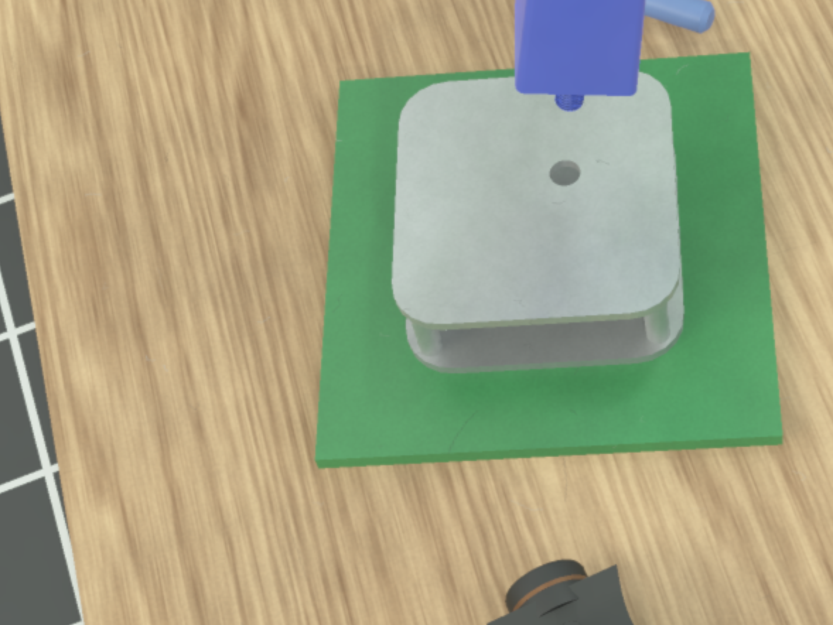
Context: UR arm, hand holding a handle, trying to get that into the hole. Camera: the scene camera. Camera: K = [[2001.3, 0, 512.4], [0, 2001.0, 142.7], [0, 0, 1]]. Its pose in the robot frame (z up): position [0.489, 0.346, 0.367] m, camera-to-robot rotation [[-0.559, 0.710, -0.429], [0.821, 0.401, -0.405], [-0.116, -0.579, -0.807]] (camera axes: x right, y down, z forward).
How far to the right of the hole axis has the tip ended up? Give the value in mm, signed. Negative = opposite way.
+3.2
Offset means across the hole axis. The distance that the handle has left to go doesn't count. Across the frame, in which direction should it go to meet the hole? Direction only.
left
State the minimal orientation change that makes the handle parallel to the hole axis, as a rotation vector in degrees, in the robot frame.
[8, 4, 0]
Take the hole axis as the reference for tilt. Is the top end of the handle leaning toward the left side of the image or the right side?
Right side
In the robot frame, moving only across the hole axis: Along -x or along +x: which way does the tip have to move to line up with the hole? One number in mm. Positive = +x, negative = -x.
+1.9
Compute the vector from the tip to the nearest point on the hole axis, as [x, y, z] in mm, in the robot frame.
[1.9, -2.6, 0.0]
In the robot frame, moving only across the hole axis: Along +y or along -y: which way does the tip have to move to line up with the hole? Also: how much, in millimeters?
2.6 mm -y
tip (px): (569, 100)
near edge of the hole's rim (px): (567, 185)
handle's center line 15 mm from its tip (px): (574, 55)
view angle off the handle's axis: 35.4°
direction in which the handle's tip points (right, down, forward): [-0.04, 0.56, 0.83]
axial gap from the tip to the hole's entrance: 25.0 mm
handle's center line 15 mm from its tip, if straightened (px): (562, 53)
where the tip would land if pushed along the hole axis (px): (580, 171)
